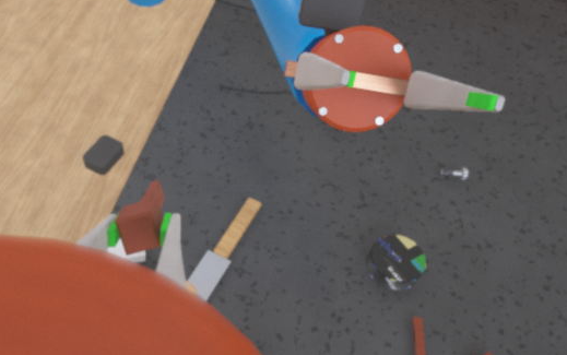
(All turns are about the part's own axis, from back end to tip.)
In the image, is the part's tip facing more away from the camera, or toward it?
away
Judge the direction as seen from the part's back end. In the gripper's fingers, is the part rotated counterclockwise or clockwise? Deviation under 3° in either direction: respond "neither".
counterclockwise
